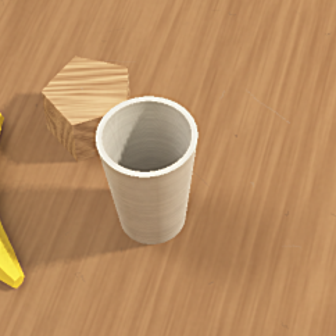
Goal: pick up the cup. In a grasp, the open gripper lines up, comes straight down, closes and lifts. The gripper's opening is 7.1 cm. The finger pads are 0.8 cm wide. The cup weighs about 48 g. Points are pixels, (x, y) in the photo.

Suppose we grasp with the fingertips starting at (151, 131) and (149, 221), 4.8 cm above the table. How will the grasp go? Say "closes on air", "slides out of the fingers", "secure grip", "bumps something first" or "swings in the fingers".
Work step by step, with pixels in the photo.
Way in: clear.
The fingers overlap it by 4.0 cm from their tips.
Width at the pads: 5.9 cm
Once gripped, the pads press on it head-on.
Weight: about 48 g
Center of mass: (150, 179), 0.1 cm horizontally from the middle of where it's gripped
The pads can hold that.
Answer: secure grip
